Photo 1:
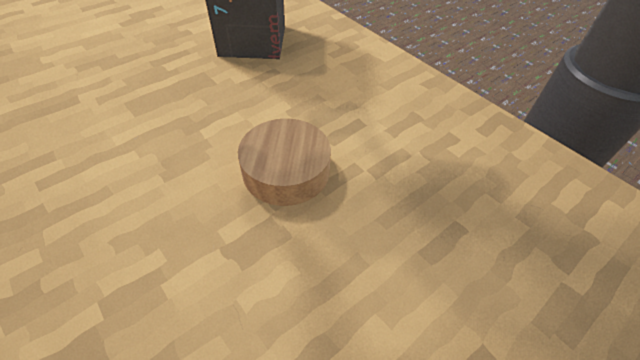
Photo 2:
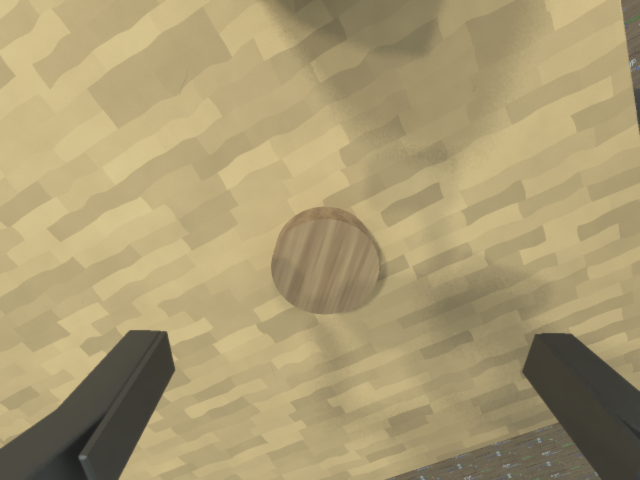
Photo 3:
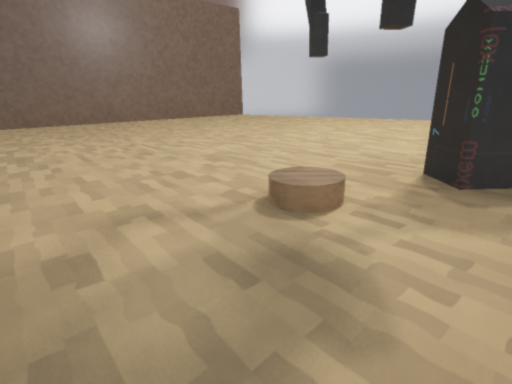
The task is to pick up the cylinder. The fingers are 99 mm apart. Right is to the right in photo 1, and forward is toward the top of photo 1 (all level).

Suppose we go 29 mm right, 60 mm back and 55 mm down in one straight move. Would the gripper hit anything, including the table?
No.
